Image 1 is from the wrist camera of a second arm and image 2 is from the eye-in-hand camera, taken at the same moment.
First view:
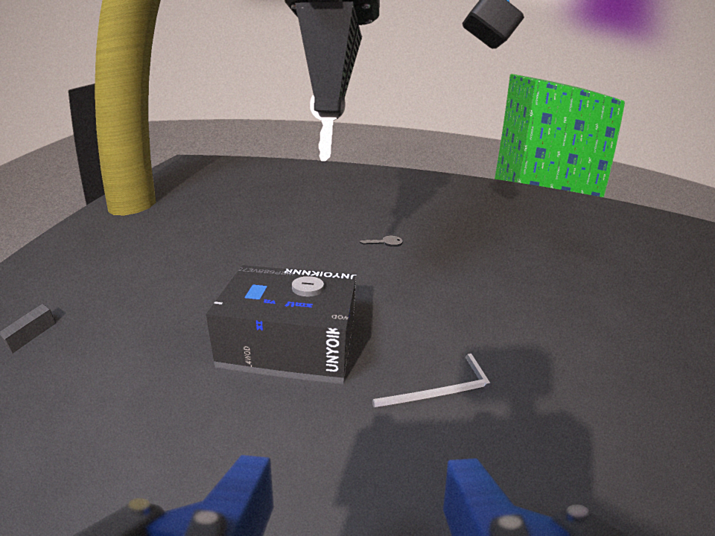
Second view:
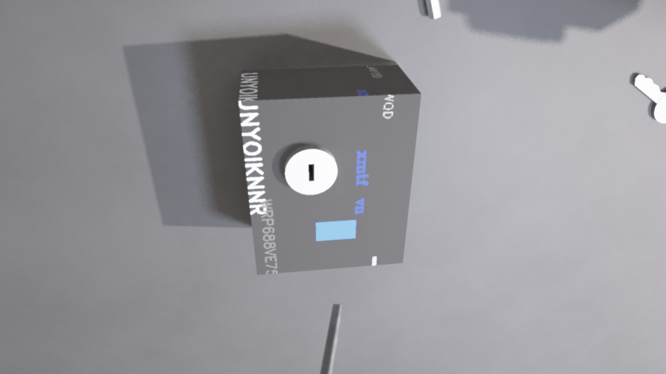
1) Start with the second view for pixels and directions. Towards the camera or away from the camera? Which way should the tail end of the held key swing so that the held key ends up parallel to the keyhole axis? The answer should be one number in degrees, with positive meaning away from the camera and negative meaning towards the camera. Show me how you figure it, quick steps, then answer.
Leading end at x=337, y=307
10 mm back along its center line: x=332, y=336
If it were straight, that would be at x=343, y=337
The difference has a component of 1.1 px towards the camera
At about 2.73 px/mm, that's 1.1 / 2.73 = 0.4 mm
Its tail end leans asin(0.4 / 10) = 2° that way, so its leading end points away from the camera
So: +2
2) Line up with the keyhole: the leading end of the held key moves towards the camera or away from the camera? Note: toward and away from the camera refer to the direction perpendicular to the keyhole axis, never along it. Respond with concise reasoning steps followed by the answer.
The second view: leading end at x=337, y=307, keyhole at x=311, y=172
The first view: leading end at x=323, y=160, keyhole at x=307, y=283
Let g be the gap along the axis, d the offset away from the second view's camera, and s the offset to the right in the second view
s ≈ 0.6 mm
In the second view it looks 36.4 mm out along the axis: 0.5 g + 0.86 d = 36.4
In the first view it looks 77.3 mm out along the axis: 0.88 g + 0.03 d - 0.48 s = 77.3
Solving: g = 88.5 mm, d = -9.1 mm
So: Away
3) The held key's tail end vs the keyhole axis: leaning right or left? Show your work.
Leading end at x=337, y=307
10 mm back along its center line: x=332, y=336
If it were straight, that would be at x=343, y=337
The difference has a component of 10.5 px left
At about 4.05 px/mm, that's 10.5 / 4.05 = 2.6 mm
Its tail end leans asin(2.6 / 10) = 15° that way, so its leading end points right
So: Left
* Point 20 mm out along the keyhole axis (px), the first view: x=307, y=258
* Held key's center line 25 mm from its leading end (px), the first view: x=326, y=122
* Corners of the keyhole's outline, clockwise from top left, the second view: x=308, y=164, x=314, y=163, x=314, y=181, x=308, y=181
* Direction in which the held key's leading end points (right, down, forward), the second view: [0.14, -0.52, 0.85]
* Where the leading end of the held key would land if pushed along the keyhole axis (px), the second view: x=309, y=153
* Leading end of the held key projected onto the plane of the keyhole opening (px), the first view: x=320, y=284
